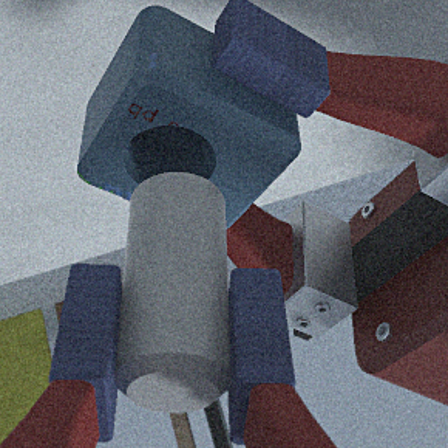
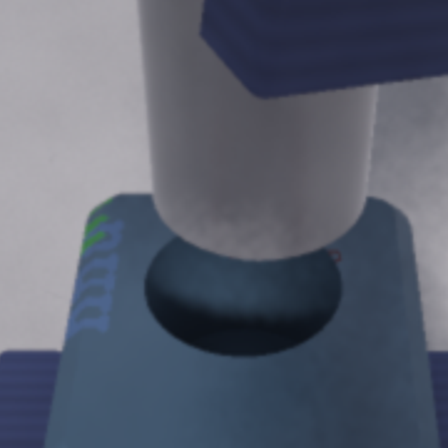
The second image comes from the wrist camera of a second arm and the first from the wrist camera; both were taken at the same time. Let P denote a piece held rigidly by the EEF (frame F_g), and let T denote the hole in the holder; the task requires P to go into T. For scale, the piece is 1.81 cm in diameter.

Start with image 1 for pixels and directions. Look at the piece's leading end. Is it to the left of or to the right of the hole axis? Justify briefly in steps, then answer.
Tip at [177, 198], hole at [170, 161]
Gap along the axis ≈ 10.8 mm
Pushed straight in, it lands at [179, 159]
Its miss has a component of 8.9 px right
Scale that way ≈ 4.96 px/mm
Offset = 8.9 / 4.96 = 1.8 mm
Answer: Right
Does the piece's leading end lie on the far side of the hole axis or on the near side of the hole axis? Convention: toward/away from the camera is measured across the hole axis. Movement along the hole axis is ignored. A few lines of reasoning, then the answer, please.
Image 1: tip at [177, 198], hole at [170, 161]
Image 2: tip at [259, 204], hole at [243, 283]
Let g be the gap along the axis, d the offset away from image 1's camera, and s the offset to the right in image 1
s ≈ 1.8 mm
In image 1 it looks 6.9 mm out along the axis: 0.69 g + 0.72 d - 0.01 s = 6.9
In image 2 it looks 6.8 mm out along the axis: 0.72 g - 0.31 d - 0.63 s = 6.8
Solving: g = 10.7 mm, d = -0.7 mm
Answer: Near side
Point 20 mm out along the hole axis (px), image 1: [167, 237]
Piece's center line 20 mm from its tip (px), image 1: [175, 283]
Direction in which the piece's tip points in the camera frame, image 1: [-0.01, -0.79, 0.61]
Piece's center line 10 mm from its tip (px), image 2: [260, 107]
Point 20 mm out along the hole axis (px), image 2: [243, 105]
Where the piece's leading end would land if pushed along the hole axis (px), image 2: [258, 293]
